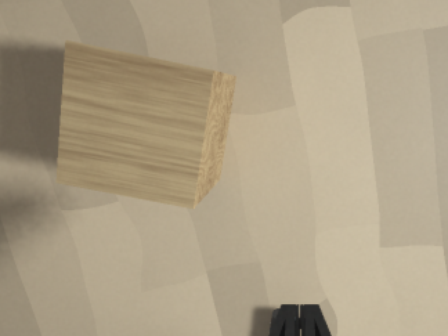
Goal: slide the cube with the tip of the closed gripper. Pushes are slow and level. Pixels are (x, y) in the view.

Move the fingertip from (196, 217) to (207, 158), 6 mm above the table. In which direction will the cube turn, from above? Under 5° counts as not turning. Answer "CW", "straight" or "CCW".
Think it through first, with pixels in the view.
In the view, it goes mostly up.
The center of mass is at (157, 123). Projected to the push's height, it's at (172, 119).
The push's line passes right of the center of mass.
Pushing up, right of the center of mass, turns it counterclockwise.
Answer: CCW
